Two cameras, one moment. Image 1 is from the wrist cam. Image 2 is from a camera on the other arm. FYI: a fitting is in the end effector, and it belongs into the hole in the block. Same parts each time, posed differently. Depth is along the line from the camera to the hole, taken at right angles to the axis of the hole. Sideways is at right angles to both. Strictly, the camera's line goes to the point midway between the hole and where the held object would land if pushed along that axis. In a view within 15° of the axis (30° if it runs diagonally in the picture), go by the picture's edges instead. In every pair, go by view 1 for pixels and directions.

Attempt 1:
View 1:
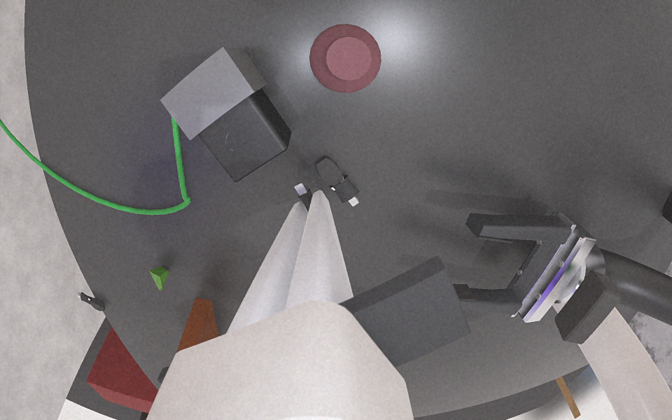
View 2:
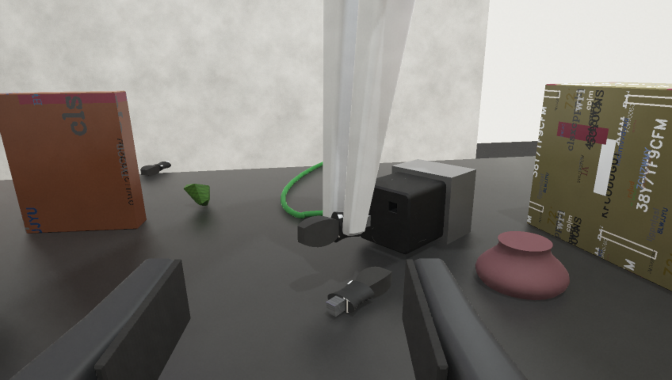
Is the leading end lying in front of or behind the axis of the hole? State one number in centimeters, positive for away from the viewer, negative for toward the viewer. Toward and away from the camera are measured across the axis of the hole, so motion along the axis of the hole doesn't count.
0.01
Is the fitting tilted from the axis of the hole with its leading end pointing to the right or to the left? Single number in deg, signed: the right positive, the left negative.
4.8
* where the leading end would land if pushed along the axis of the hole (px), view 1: (276, 152)

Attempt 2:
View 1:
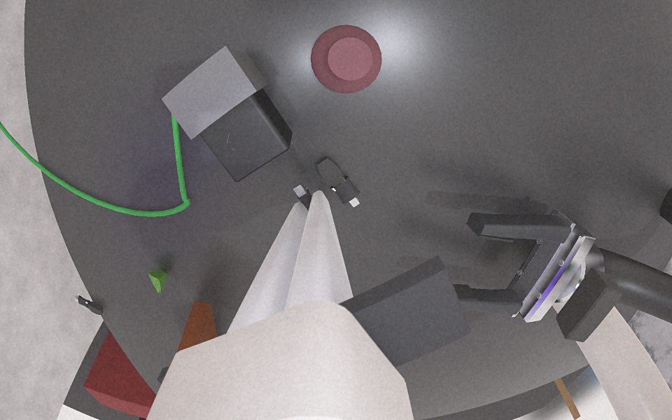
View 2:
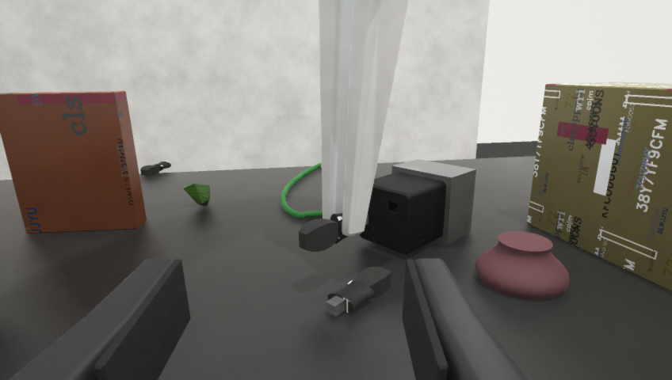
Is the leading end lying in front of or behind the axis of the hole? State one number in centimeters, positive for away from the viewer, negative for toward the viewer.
0.01
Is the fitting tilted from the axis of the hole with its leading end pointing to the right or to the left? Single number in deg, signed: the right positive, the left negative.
-0.2
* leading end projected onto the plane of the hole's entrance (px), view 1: (275, 154)

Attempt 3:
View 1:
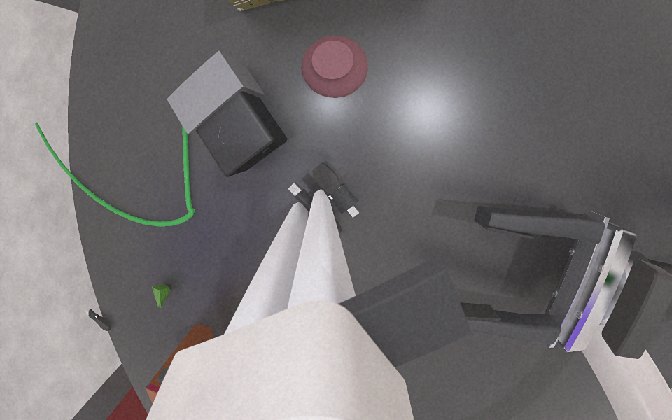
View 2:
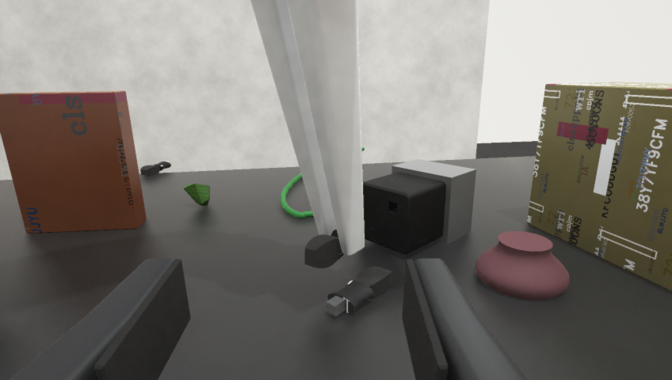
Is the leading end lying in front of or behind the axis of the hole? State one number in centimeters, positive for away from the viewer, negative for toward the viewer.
0.70
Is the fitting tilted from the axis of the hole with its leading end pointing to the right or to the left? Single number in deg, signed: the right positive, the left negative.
-9.1
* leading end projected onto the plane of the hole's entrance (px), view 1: (268, 150)

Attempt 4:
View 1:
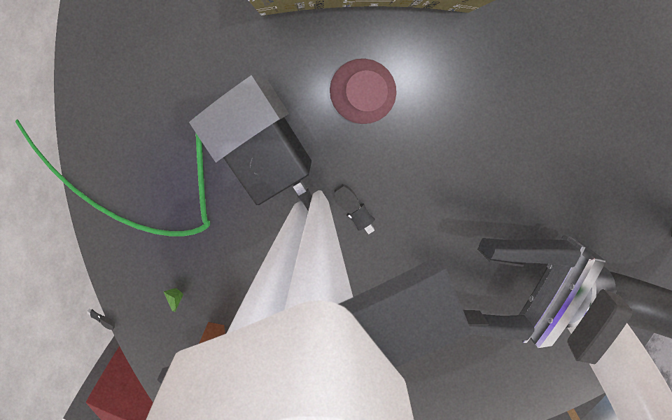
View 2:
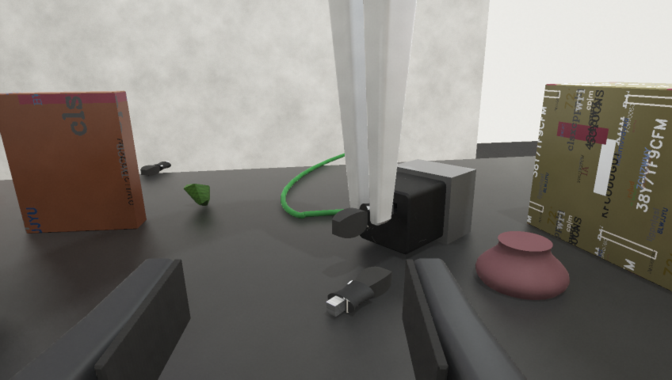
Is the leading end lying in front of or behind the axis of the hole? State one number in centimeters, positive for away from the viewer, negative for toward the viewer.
-0.01
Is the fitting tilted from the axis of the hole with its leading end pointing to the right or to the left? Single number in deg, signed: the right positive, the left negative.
-0.1
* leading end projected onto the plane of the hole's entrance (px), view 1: (294, 180)
